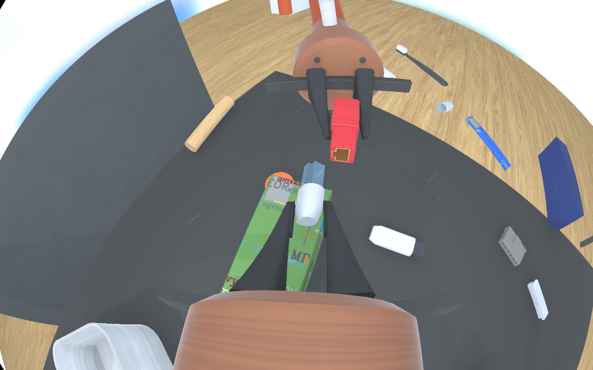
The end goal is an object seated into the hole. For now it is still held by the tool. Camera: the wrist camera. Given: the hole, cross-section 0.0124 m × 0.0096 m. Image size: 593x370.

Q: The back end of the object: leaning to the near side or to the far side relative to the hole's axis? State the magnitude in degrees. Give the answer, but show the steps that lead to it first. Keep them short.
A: If it were straight, the object would be seen about 59° from end-on
It's seen about 52° from end-on
Its back end leans 59 - 52 = 7° to the near side, so its tip points to the far side
Final answer: 7 degrees to the near side
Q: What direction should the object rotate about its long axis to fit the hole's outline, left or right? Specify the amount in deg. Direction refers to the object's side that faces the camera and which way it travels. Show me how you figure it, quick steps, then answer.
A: Across its tip, its midline runs from [308, 165] to [321, 171]
Matched to the hole, that would run from [307, 167] to [322, 168]
So it's rolled about 31° right
Final answer: 31 degrees left
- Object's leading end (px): [314, 168]
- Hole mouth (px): [342, 155]
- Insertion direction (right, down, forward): [0.18, -0.89, 0.42]
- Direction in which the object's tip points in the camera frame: [0.16, -0.83, 0.53]
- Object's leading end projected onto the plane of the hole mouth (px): [317, 151]
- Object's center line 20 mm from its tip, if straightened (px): [309, 200]
